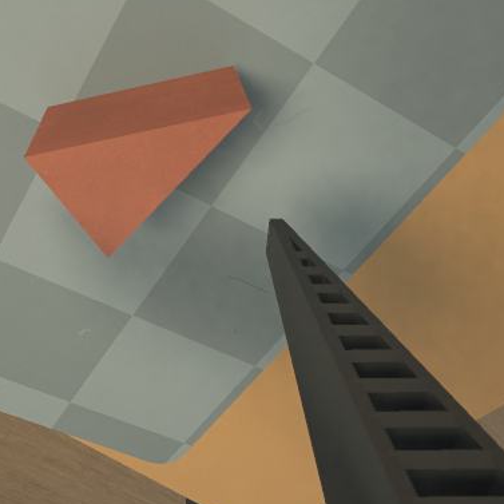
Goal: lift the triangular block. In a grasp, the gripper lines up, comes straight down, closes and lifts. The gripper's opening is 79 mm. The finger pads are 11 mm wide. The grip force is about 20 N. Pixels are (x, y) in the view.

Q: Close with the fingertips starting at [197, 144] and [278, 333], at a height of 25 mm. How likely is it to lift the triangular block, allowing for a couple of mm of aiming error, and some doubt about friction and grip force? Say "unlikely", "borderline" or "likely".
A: unlikely
